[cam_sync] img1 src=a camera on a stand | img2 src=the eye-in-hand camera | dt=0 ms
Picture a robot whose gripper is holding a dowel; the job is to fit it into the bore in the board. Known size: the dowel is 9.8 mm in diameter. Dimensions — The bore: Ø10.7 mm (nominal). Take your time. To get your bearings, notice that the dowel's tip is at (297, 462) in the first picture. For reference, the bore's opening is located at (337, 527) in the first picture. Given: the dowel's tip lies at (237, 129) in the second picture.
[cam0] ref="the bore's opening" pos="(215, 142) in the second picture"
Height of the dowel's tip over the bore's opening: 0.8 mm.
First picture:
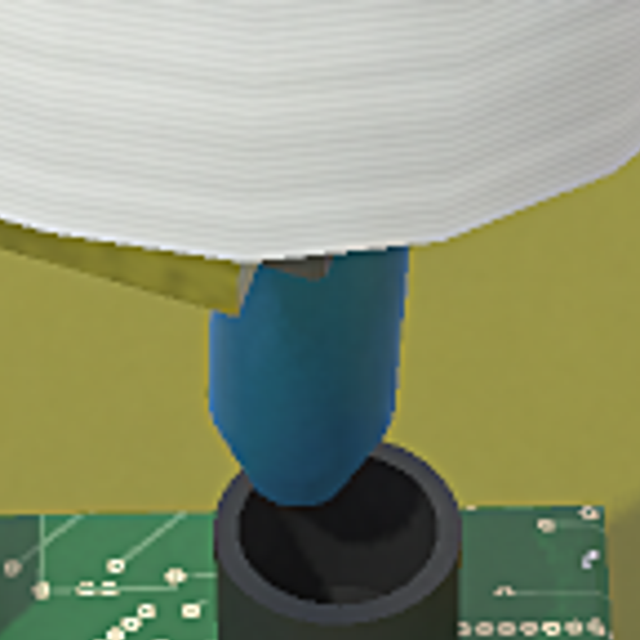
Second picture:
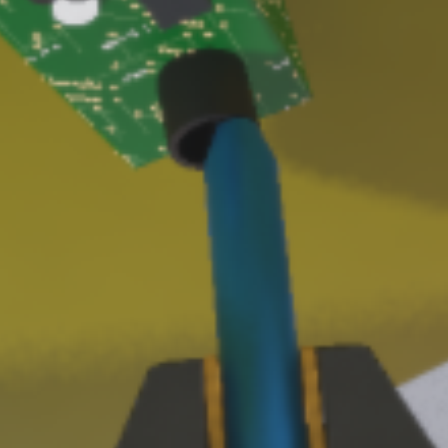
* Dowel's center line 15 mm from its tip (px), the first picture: (308, 290)
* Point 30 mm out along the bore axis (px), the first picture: (336, 104)
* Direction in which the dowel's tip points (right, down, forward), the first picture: [-0.05, 0.43, 0.90]
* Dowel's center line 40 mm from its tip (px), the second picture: (264, 416)
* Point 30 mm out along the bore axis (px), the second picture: (258, 336)
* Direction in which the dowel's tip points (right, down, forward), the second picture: [-0.09, -0.95, 0.29]
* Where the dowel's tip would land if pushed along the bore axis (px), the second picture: (236, 124)
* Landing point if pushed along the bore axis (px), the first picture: (297, 471)

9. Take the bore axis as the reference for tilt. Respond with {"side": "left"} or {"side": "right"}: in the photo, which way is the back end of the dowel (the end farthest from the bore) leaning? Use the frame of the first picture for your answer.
{"side": "right"}

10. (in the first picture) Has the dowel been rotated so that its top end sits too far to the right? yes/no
yes

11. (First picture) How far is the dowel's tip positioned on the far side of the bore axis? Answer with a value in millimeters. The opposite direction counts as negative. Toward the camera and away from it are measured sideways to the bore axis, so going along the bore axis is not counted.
4.0

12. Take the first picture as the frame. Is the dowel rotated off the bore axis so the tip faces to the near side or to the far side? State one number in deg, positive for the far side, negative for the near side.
8

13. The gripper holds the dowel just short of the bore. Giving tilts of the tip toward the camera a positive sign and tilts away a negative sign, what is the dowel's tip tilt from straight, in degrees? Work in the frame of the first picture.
-8°

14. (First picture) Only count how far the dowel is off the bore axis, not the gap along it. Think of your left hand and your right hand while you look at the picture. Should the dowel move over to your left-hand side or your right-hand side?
It should move over to the right-hand side.

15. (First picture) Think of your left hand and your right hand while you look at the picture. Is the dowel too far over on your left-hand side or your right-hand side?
It's too far over on the left-hand side.
